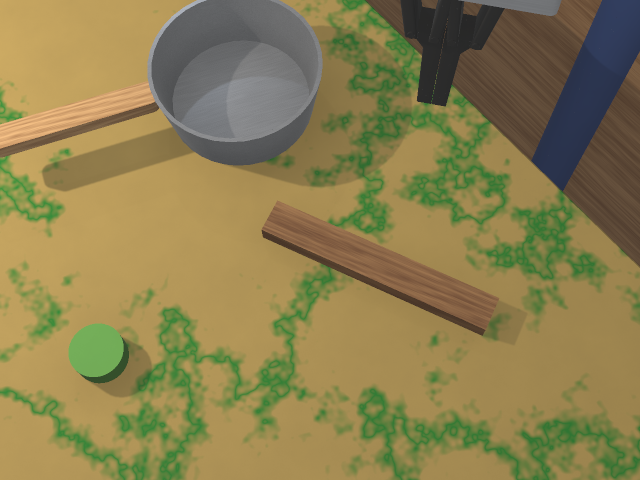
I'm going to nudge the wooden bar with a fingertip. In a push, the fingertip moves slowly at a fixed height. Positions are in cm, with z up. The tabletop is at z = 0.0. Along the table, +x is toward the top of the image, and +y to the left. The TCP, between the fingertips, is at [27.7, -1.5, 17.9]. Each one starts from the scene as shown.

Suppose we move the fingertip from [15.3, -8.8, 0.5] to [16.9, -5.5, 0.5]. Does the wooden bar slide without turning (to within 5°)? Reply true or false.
true

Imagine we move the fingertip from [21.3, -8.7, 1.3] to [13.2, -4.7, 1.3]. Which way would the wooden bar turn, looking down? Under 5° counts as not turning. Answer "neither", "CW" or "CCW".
CW

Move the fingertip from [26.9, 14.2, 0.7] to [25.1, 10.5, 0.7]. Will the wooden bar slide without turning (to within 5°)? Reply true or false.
true

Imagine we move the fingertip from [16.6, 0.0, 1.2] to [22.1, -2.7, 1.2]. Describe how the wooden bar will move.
It slides, and turns counterclockwise by about 30° (seen from above).

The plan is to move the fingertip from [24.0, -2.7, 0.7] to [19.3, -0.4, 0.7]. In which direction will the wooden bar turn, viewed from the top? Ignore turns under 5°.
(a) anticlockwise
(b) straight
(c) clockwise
c

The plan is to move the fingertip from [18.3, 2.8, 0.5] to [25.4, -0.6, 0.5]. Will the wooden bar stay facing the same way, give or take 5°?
No.

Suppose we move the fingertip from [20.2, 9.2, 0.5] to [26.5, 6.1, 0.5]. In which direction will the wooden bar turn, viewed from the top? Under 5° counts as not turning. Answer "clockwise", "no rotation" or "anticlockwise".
clockwise

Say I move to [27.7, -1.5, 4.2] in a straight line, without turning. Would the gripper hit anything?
No

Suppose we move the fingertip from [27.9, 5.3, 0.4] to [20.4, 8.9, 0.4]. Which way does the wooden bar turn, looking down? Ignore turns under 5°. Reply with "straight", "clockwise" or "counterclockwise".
counterclockwise

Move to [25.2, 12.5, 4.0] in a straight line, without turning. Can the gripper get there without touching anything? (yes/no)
yes

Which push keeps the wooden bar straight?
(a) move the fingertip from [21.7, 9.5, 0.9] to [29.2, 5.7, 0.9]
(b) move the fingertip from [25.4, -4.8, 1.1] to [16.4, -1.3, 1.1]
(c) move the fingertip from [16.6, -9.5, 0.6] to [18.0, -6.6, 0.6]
(c)

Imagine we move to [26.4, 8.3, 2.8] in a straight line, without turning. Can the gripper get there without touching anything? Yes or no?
Yes
